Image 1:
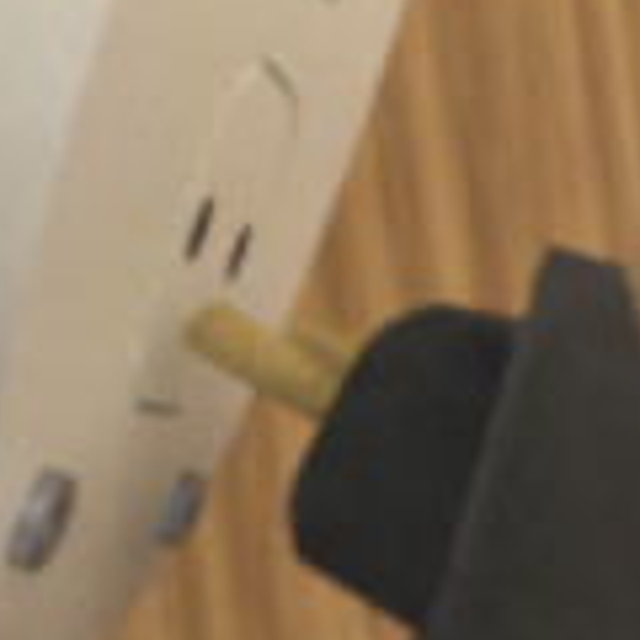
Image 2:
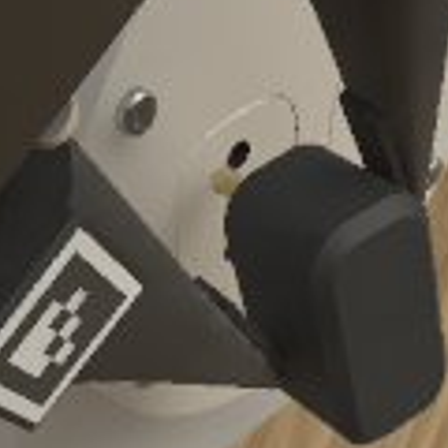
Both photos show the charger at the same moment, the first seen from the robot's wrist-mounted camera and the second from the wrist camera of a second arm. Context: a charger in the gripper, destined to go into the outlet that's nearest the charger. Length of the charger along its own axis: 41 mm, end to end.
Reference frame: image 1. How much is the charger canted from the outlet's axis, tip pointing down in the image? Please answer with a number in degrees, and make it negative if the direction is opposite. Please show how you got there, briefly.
Tip at (249, 329)
20 mm back along its center line: (455, 448)
If it were straight, that would be at (485, 409)
The difference has a component of 44.7 px down in the image
At about 12.91 px/mm, that's 44.7 / 12.91 = 3.5 mm
Its rear end leans asin(3.5 / 20) = 10° that way, so its tip points up in the image
Final answer: -10
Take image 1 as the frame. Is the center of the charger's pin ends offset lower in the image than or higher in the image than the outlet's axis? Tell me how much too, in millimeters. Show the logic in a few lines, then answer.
Tip at (249, 329), outlet at (220, 242)
Gap along the axis ≈ 4.9 mm
Pushed straight in, it lands at (192, 309)
Its miss has a component of 72.5 px down in the image
Scale that way ≈ 12.53 px/mm
Offset = 72.5 / 12.53 = 5.8 mm
Final answer: Lower, 5.8 mm
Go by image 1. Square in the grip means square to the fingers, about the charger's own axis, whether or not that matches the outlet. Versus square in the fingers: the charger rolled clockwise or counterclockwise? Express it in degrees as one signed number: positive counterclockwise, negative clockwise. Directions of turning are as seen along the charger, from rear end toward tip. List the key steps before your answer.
Across its tip, its midline runs from (237, 352) to (262, 305)
Square in the fingers, that would run from (243, 350) to (256, 307)
So it's rolled about 26° clockwise
Final answer: -26
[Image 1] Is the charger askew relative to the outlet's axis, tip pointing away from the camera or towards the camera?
Away
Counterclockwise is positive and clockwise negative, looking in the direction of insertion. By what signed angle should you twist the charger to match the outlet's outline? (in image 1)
-7°
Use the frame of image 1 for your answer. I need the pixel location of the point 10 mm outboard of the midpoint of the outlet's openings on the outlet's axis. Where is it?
(336, 281)
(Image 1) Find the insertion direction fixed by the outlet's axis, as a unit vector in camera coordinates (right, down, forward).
[-0.95, -0.32, 0.03]
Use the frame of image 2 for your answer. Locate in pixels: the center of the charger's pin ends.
(233, 229)
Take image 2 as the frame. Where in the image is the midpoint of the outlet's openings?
(236, 203)
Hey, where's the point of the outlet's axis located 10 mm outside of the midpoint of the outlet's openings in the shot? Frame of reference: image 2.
(279, 232)
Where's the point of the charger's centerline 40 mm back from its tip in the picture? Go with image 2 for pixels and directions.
(387, 330)
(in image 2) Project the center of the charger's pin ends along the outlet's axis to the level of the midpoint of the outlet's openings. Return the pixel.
(212, 214)
